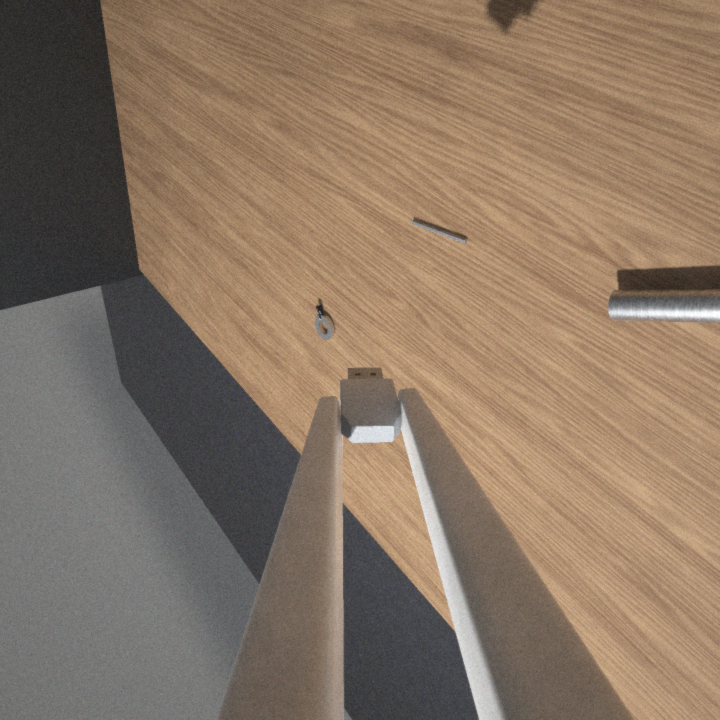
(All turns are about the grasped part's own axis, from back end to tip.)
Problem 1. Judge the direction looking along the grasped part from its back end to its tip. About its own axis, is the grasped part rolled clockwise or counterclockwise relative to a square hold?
clockwise
